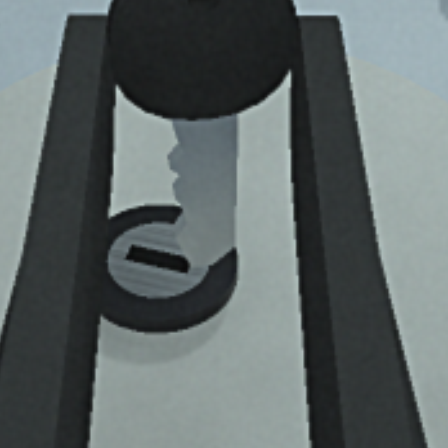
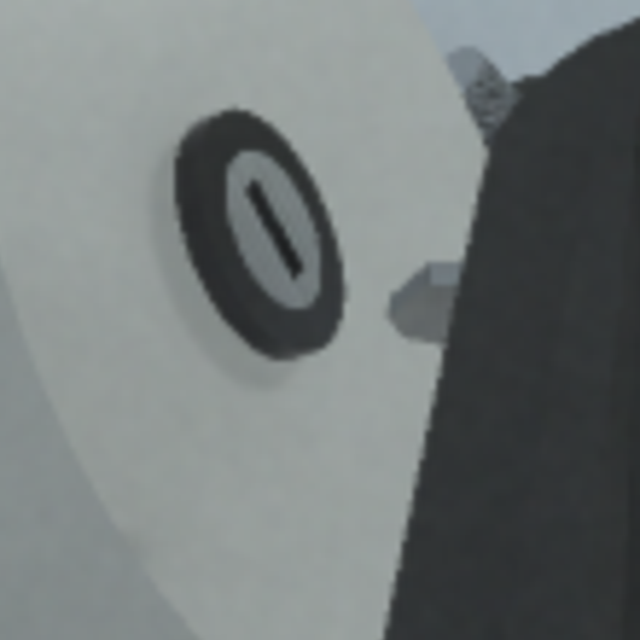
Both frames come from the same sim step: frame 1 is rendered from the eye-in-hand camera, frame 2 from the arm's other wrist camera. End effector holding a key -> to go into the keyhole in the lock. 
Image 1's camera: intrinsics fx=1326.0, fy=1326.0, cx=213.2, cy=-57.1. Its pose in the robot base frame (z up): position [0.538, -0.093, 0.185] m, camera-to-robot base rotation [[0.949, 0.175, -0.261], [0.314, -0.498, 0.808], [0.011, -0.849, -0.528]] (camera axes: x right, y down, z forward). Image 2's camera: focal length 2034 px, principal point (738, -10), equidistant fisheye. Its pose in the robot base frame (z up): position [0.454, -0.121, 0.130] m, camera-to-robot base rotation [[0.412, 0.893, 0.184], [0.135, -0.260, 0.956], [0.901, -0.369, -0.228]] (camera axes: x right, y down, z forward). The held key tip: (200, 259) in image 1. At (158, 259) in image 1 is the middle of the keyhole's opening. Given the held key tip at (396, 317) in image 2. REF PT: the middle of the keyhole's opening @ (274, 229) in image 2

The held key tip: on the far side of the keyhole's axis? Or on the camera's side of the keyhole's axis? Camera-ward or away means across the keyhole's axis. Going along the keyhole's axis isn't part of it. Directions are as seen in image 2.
camera's side
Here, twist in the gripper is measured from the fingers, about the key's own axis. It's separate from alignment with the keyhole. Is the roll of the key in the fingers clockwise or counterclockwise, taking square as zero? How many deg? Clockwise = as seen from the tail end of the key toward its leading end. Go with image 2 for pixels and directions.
8° counterclockwise
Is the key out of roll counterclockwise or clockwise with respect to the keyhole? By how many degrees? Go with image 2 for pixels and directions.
25° counterclockwise
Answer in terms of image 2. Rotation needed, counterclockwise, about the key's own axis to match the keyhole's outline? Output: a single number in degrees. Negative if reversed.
-25
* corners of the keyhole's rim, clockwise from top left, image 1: (131, 244), (193, 258), (186, 274), (124, 260)
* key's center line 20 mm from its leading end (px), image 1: (201, 143)
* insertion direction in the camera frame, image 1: [-0.01, 0.85, 0.53]
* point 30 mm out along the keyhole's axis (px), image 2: (569, 111)
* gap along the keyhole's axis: 10.9 mm
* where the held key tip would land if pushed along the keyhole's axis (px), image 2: (290, 356)
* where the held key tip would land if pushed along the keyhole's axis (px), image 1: (199, 316)
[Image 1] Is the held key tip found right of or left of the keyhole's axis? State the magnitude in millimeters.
5.8 mm right
